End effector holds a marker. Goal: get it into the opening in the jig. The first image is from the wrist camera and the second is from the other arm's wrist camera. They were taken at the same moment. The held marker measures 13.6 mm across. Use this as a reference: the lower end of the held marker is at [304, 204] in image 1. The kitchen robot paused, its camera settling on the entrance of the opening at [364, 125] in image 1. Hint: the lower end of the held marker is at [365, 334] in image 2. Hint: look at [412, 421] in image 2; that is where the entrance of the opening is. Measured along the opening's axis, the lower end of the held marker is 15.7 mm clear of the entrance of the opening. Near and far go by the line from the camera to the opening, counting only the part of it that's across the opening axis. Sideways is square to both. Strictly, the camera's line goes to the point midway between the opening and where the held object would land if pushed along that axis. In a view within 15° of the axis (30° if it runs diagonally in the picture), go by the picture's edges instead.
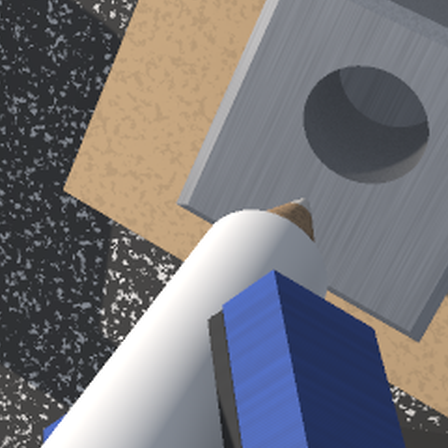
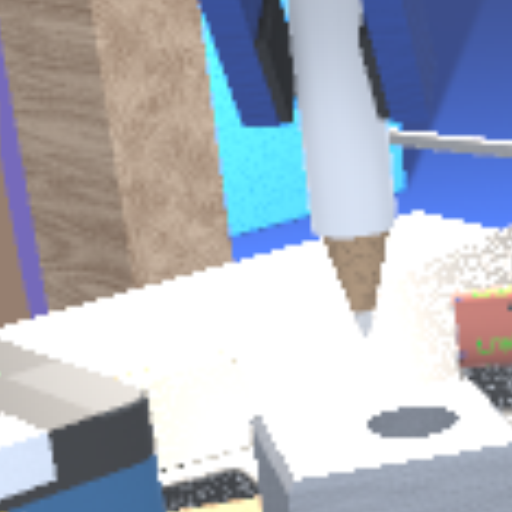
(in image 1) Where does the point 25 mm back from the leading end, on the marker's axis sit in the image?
[243, 301]

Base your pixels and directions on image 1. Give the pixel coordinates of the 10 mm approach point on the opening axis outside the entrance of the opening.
[348, 152]

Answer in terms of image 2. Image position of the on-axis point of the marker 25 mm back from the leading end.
[350, 184]

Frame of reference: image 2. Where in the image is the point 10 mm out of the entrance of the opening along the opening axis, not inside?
[407, 365]

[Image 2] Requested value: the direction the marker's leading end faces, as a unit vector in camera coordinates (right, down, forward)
[0.06, 0.91, 0.41]

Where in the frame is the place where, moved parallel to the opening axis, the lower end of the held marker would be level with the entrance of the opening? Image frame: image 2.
[375, 424]

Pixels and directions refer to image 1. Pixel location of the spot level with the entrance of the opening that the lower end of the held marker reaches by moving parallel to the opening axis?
[333, 157]

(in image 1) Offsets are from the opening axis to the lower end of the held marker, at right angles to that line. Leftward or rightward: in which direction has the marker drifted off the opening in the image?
Leftward

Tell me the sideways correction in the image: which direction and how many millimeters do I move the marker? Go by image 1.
Right, 1.2 mm

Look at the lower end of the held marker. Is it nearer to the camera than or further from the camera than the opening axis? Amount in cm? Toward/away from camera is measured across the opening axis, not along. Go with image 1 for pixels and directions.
0.62 cm further

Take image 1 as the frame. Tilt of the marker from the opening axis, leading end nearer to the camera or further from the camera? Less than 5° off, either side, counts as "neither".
neither
